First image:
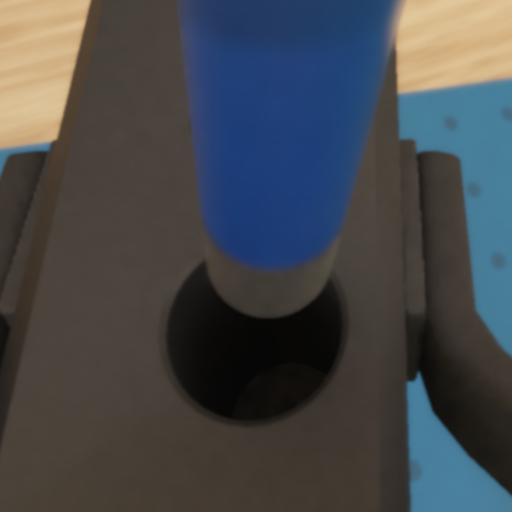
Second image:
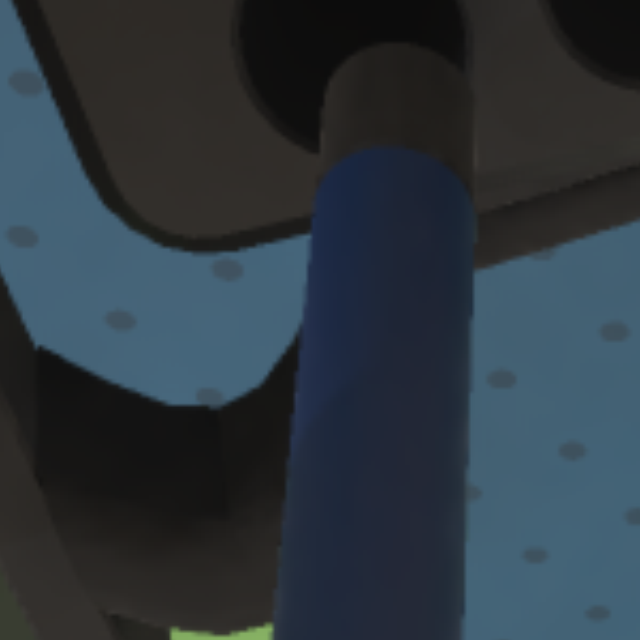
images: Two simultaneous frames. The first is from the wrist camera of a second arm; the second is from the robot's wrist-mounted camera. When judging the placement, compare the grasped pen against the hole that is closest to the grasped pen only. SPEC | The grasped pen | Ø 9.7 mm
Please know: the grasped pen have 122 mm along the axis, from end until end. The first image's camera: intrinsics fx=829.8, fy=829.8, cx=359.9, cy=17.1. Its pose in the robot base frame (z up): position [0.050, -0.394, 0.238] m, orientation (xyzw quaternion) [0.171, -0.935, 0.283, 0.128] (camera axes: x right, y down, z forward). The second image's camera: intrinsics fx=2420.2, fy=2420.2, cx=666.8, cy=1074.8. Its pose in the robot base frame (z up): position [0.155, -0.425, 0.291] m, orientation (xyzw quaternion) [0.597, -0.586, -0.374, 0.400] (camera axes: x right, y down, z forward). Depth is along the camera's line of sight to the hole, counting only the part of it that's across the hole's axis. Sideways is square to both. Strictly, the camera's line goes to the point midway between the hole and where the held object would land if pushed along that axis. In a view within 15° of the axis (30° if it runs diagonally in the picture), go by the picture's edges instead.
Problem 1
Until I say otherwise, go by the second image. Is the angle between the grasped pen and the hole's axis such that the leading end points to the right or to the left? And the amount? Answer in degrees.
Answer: 1° left
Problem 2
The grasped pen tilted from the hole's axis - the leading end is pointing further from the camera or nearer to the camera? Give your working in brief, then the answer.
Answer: If it were straight, the grasped pen would be seen about 24° from end-on
It's seen about 31° from end-on
Its back end leans 31 - 24 = 7° further from the camera, so its leading end points nearer to the camera
Final answer: nearer
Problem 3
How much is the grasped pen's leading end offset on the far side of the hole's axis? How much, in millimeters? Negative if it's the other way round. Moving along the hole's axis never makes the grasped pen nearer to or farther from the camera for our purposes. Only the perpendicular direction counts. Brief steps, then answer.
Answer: The second image: leading end at (401,106), hole at (352,46)
The first image: leading end at (269,257), hole at (254,322)
Let g be the gap along the axis, d the offset away from the second image's camera, and s the offset to the right in the second image
s ≈ 3.5 mm
In the second image it looks 2.8 mm out along the axis: 0.4 g + 0.92 d - 0.02 s = 2.8
In the first image it looks 4.0 mm out along the axis: 0.3 g - 0.71 d + 0.64 s = 4.0
Solving: g = 6.5 mm, d = 0.3 mm
Final answer: 0.3
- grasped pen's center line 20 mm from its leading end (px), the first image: (279,144)
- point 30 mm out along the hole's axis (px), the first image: (196,156)
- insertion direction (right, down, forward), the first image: [0.00, 0.59, 0.81]
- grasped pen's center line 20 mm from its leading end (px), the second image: (389,298)
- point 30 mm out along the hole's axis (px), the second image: (322,274)
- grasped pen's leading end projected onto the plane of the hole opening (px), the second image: (406,60)
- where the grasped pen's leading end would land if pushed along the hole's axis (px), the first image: (276,285)
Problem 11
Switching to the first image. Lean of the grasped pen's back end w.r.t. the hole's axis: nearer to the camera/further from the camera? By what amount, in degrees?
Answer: 4° nearer
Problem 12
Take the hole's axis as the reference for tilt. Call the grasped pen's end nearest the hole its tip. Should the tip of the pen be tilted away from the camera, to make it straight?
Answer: No
